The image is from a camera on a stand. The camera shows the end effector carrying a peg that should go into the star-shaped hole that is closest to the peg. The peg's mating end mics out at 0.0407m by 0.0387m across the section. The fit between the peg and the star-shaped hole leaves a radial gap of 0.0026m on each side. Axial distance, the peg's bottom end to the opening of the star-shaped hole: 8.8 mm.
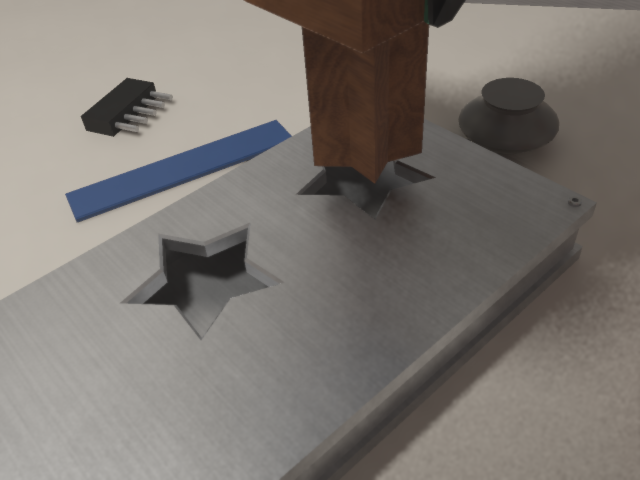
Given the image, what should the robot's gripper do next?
It's lined up and straight, so guide it straight in.
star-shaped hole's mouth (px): (362, 172)
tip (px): (365, 151)
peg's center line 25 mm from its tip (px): (364, 93)
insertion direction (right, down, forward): [0.06, 0.71, 0.70]
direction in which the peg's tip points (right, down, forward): [0.07, 0.71, 0.70]
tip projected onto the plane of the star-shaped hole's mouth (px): (365, 170)
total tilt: 0°
